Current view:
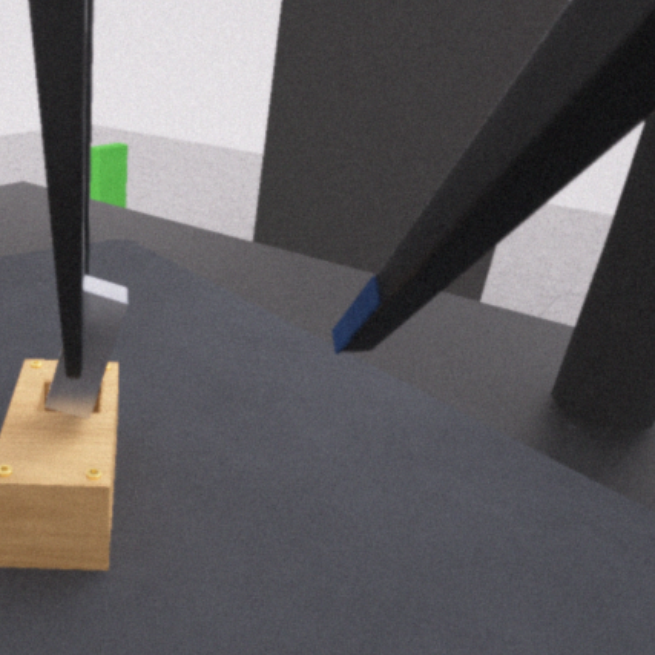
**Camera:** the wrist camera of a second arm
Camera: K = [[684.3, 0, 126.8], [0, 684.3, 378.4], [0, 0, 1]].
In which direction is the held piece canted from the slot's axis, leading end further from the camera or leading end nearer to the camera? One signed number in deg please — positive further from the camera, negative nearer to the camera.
-4
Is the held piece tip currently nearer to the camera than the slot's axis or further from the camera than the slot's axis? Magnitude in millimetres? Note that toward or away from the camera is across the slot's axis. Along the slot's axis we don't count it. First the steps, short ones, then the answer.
Leading end at [68, 404], slot at [70, 395]
Gap along the axis ≈ 6.7 mm
Pushed straight in, it lands at [68, 420]
Its miss has a component of 24.9 px nearer to the camera
Scale that way ≈ 1.36 px/mm
Offset = 24.9 / 1.36 = 18.3 mm
Answer: 18.3 mm nearer
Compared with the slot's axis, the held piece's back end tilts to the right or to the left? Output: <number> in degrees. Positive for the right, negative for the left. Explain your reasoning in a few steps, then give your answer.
Leading end at [68, 404]
30 mm back along its center line: [91, 330]
If it were straight, that would be at [67, 329]
The difference has a component of 24.5 px to the right
At about 2.92 px/mm, that's 24.5 / 2.92 = 8.4 mm
Its back end leans asin(8.4 / 30) = 16° that way, so its leading end points to the left
Answer: +16
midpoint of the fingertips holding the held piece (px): [77, 357]
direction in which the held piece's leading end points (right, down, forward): [-0.30, 0.88, 0.38]
